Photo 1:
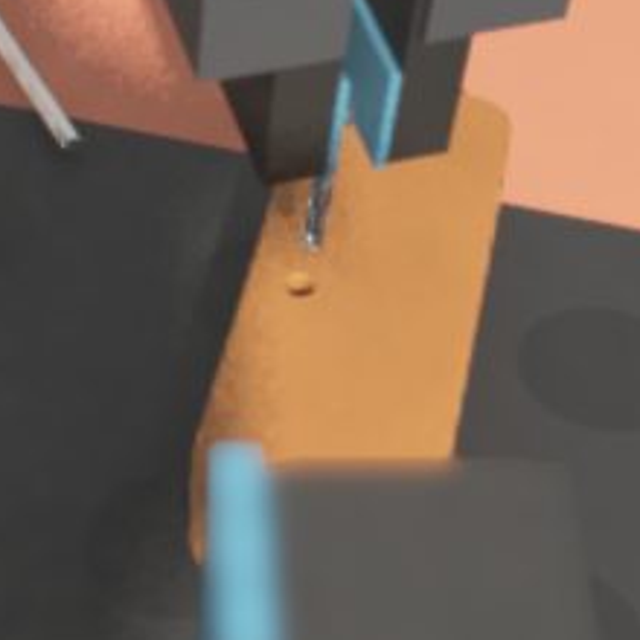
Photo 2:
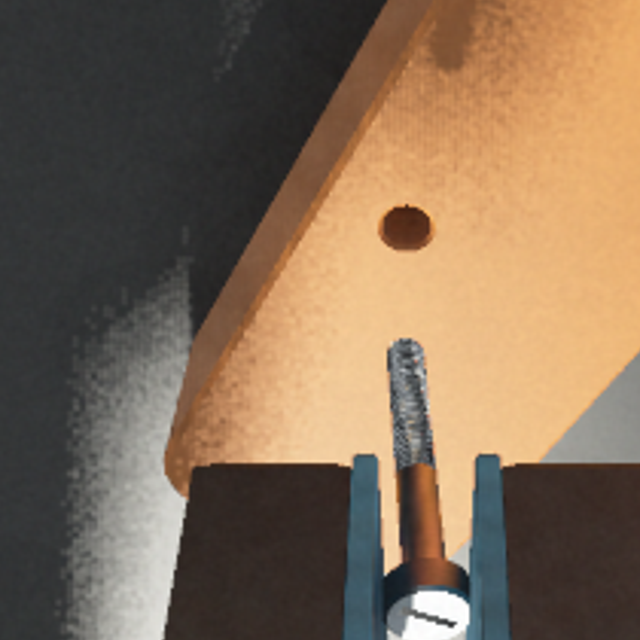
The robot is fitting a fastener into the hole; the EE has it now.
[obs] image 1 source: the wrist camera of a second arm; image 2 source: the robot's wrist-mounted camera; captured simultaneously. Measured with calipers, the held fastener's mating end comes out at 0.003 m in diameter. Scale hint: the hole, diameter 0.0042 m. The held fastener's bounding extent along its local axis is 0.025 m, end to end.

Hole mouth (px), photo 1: (299, 284)
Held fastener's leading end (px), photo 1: (312, 242)
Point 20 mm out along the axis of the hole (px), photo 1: (306, 183)
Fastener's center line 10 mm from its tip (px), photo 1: (321, 189)
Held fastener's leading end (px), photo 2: (405, 351)
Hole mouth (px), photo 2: (406, 228)
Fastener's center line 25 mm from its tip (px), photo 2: (428, 613)
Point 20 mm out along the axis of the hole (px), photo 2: (402, 387)
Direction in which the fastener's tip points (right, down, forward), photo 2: [-0.07, -0.63, 0.77]
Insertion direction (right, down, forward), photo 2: [0.00, -0.64, 0.77]
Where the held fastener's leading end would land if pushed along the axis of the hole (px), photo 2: (407, 263)
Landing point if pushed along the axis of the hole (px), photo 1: (307, 301)
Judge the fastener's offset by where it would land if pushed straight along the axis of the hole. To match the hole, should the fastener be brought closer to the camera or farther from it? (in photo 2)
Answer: Closer
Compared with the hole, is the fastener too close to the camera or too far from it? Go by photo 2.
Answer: Too far
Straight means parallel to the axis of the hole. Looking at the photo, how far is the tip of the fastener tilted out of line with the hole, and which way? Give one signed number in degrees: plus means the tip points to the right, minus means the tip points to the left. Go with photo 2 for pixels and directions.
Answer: -4°
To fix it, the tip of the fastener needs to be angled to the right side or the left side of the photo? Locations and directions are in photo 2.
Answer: It needs to be angled to the right side.
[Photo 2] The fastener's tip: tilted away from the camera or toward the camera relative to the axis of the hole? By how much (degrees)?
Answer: 0 degrees
